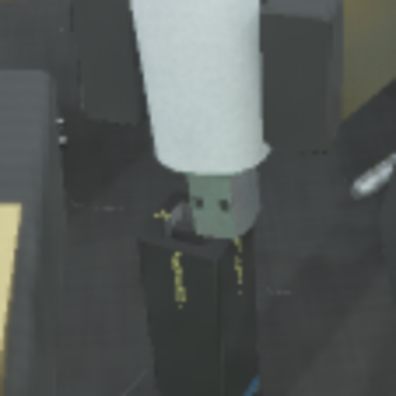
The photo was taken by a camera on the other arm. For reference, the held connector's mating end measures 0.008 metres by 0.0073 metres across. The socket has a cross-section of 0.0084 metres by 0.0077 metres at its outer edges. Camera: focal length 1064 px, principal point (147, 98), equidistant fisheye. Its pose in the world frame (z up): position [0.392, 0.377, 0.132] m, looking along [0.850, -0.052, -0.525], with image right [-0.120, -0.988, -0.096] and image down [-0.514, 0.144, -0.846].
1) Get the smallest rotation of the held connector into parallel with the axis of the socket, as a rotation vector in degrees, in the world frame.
[3, -2, 0]

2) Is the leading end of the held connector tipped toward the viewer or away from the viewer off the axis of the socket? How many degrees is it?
1.4 deg toward

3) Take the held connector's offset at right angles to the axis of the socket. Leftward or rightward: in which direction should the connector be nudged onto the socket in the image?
Leftward

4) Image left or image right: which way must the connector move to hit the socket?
Image left

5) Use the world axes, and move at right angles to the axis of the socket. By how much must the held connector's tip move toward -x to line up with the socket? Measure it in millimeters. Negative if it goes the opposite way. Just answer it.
-1.0

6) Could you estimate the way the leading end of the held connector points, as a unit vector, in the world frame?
[-0.03, -0.04, -1.00]

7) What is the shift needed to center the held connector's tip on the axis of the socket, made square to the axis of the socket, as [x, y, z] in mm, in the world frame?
[1.0, 3.9, 0.0]

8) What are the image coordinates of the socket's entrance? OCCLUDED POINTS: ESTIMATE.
(195, 224)

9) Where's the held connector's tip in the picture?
(224, 222)

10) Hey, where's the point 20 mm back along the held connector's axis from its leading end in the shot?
(207, 95)

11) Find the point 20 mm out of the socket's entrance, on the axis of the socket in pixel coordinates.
(183, 99)

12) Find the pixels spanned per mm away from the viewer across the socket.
4.6

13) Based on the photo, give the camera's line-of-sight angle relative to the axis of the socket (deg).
51.3

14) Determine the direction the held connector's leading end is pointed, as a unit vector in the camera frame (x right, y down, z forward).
[0.14, 0.85, 0.50]

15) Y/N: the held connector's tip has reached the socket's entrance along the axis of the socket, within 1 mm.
yes

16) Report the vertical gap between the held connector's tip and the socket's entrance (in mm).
0.4

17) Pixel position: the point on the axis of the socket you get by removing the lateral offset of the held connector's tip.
(194, 222)

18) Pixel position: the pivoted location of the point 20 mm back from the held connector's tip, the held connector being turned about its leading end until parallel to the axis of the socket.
(215, 96)

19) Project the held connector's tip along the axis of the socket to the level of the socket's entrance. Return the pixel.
(224, 224)
